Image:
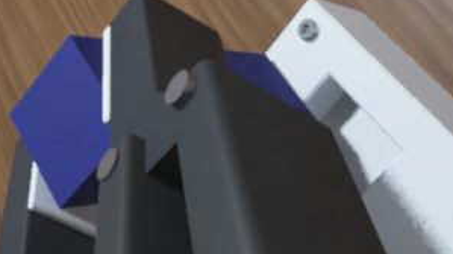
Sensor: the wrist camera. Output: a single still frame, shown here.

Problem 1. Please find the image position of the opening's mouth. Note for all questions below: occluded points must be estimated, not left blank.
(327, 149)

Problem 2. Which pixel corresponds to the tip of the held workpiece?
(261, 118)

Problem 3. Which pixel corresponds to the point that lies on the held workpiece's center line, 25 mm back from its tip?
(197, 119)

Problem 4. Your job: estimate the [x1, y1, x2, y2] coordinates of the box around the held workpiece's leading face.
[208, 54, 321, 182]

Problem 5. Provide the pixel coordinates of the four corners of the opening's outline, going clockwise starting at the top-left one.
(328, 74), (401, 151), (327, 226), (264, 148)

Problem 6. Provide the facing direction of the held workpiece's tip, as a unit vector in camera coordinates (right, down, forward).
[0.68, 0.02, 0.73]

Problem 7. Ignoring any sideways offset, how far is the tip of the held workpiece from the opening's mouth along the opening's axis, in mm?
1.3 mm

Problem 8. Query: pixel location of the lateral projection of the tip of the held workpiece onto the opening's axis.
(324, 149)

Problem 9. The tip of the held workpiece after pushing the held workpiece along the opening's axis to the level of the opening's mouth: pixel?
(264, 118)

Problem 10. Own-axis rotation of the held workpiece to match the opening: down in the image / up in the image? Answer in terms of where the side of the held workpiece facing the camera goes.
up

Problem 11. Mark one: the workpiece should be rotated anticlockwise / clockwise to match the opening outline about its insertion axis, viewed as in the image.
anticlockwise

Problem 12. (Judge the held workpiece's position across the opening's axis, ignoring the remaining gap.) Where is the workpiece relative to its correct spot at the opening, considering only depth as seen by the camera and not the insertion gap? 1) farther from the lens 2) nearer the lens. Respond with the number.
1

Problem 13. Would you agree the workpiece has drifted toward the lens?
No

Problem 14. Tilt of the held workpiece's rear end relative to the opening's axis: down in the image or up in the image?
down

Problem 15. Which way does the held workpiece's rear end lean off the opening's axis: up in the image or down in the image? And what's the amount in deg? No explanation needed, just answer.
4° down

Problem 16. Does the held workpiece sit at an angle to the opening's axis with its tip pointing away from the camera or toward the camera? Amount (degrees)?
4° away

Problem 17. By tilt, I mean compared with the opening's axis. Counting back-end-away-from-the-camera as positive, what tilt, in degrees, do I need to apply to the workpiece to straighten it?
4 degrees
